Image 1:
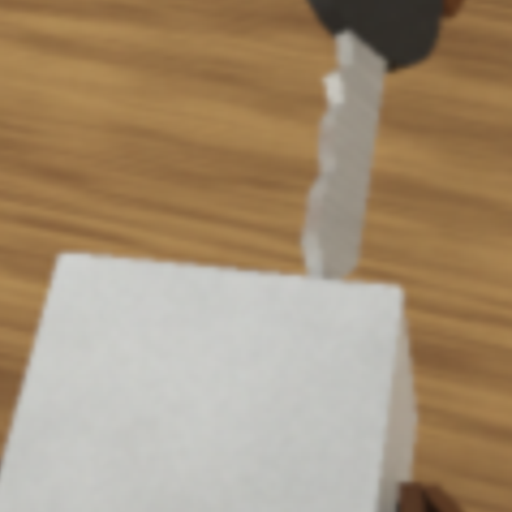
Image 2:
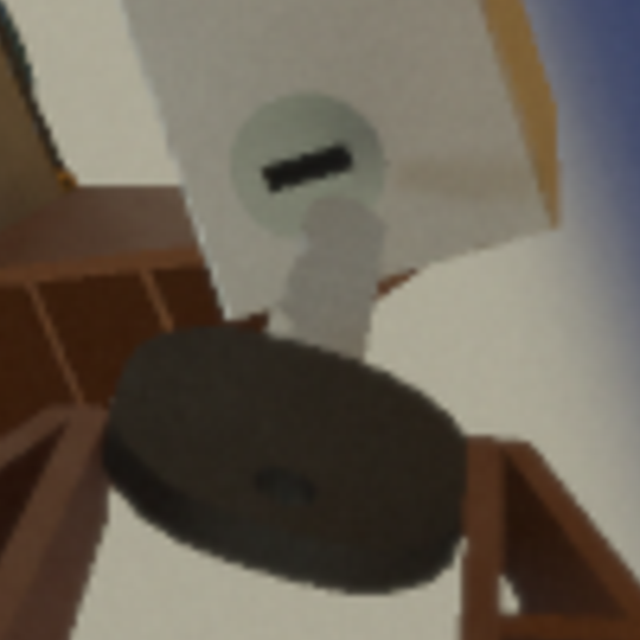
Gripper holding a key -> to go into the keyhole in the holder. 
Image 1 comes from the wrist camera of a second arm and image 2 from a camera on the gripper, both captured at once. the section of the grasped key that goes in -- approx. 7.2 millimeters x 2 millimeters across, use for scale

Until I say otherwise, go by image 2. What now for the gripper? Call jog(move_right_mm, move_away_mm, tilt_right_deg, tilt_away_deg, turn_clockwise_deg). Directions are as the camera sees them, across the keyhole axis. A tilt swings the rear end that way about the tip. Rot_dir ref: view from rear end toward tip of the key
jog(-3.7, -0.2, 0, 0, -34)
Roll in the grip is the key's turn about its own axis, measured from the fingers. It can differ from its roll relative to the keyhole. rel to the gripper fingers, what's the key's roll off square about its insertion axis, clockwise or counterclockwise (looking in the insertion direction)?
clockwise
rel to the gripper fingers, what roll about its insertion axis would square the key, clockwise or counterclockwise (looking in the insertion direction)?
counterclockwise
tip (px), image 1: (322, 279)
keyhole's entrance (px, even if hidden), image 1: (289, 323)
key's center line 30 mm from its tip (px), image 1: (361, 32)
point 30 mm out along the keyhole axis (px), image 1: (333, 61)
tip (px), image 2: (343, 208)
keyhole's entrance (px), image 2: (307, 167)
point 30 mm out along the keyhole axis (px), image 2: (265, 324)
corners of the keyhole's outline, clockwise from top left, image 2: (260, 166), (346, 141), (355, 169), (269, 193)
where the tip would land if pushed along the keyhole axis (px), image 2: (349, 180)
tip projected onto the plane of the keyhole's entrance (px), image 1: (313, 338)
